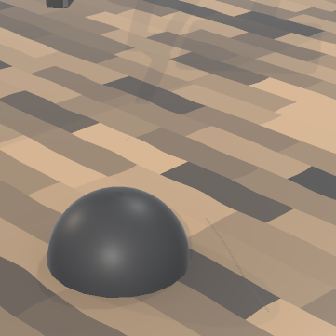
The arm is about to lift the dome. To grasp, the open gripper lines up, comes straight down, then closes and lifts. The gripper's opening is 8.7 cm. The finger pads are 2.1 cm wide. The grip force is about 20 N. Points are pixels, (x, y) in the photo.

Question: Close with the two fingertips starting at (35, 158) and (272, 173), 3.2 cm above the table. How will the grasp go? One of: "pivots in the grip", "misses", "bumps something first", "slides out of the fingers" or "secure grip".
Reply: misses
